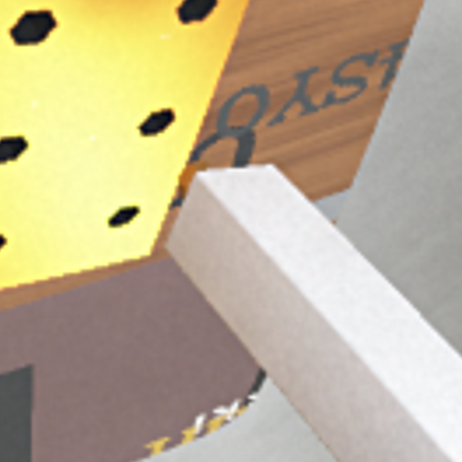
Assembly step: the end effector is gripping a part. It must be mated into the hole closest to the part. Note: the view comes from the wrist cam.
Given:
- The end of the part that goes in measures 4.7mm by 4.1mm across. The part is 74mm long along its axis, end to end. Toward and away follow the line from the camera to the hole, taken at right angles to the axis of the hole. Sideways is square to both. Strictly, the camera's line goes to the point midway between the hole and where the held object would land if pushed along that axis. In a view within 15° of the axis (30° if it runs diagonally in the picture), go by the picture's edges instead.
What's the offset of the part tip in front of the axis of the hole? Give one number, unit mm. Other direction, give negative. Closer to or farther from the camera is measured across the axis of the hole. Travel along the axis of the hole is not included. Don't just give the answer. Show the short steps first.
Leading end at (191, 175), hole at (157, 122)
Gap along the axis ≈ 11.2 mm
Pushed straight in, it lands at (150, 105)
Its miss has a component of 18.9 px toward the viewer
Scale that way ≈ 4.66 px/mm
Offset = 18.9 / 4.66 = 4.1 mm
So: 4.1

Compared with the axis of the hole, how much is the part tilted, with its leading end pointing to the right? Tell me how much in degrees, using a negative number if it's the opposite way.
-9

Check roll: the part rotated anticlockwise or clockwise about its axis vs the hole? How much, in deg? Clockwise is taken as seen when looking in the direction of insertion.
Hard to tell from this view: probably between 20° clockwise and 18° anticlockwise. A closer look or another angle would help.

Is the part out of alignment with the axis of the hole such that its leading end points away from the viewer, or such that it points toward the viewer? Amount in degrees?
away, 8°

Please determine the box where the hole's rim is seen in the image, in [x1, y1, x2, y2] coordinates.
[138, 108, 176, 137]

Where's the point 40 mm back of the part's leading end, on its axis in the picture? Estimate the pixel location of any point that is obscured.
(420, 432)

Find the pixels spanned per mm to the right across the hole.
8.2

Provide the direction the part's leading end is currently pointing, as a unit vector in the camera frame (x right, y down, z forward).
[-0.44, -0.52, 0.73]

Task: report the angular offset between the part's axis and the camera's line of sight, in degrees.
53°
